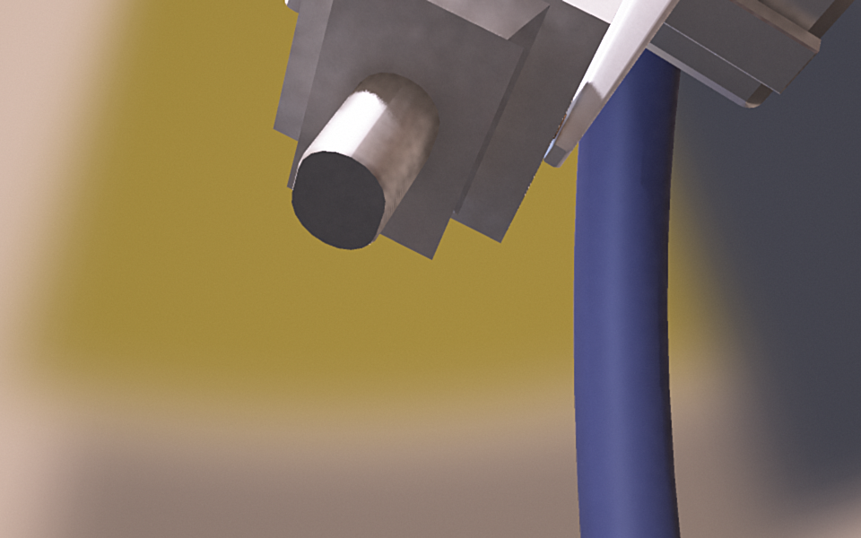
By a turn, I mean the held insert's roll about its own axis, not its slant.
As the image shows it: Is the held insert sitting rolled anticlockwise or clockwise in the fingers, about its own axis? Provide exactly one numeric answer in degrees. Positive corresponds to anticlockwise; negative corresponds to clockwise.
7

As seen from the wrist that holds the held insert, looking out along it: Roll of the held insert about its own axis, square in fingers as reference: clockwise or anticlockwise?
clockwise

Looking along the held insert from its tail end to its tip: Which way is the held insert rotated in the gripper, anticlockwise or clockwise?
clockwise

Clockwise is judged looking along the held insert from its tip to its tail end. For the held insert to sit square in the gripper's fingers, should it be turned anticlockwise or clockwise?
clockwise

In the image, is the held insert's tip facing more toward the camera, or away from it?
toward
